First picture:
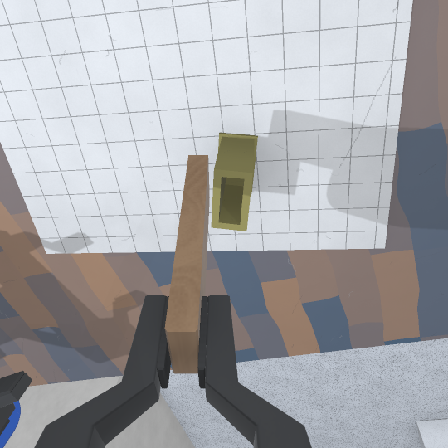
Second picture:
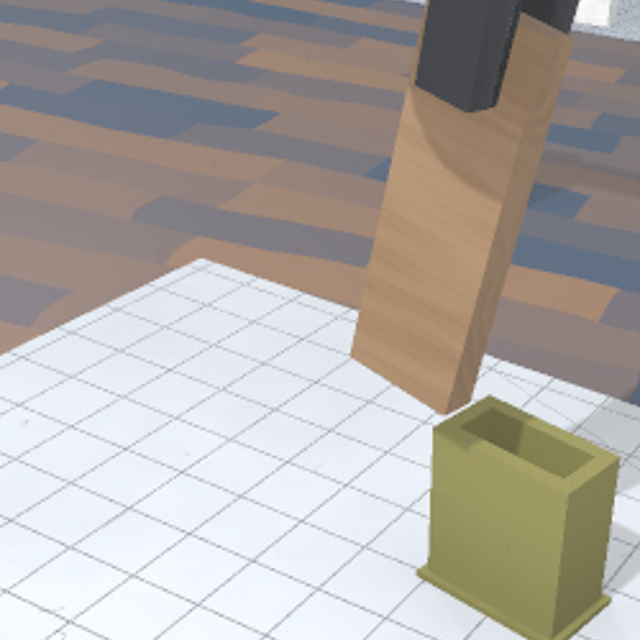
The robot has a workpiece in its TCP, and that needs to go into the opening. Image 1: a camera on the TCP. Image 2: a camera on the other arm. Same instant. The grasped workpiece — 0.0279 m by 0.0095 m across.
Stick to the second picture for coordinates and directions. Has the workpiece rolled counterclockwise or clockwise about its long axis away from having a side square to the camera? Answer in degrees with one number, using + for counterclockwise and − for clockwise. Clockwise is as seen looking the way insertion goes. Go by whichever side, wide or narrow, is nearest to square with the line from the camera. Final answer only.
-32
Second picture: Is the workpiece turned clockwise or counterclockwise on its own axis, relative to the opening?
Counterclockwise
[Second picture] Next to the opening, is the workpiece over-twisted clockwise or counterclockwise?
counterclockwise
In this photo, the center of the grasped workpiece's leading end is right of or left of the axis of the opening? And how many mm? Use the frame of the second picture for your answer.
Left, 27.6 mm
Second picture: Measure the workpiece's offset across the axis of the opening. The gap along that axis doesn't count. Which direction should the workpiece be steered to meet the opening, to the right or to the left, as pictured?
It should be steered to the right.
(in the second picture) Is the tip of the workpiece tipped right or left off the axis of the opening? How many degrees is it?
Left, 11°
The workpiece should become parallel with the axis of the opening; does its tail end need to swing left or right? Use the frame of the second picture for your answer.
Left
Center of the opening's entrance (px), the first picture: (231, 201)
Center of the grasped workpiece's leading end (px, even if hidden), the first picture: (199, 176)
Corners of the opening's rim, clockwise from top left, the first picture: (221, 176), (244, 178), (240, 224), (218, 222)
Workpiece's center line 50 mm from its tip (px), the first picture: (192, 259)
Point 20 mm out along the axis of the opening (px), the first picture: (227, 223)
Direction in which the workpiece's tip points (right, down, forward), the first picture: [0.00, -0.58, 0.82]
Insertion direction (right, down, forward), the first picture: [0.10, -0.44, 0.89]
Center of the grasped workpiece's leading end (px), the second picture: (409, 382)
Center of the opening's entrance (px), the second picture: (526, 441)
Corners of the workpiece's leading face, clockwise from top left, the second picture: (353, 359), (376, 349), (464, 405), (443, 416)
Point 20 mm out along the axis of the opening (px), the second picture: (533, 367)
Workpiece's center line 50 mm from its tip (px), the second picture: (459, 179)
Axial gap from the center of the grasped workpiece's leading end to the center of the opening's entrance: 13.5 mm
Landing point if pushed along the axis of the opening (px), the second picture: (407, 432)
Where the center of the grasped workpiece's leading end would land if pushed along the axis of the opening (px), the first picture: (203, 163)
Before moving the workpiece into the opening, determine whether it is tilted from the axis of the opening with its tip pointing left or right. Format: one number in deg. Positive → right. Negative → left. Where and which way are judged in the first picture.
-7
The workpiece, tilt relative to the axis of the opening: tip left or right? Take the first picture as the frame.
Left
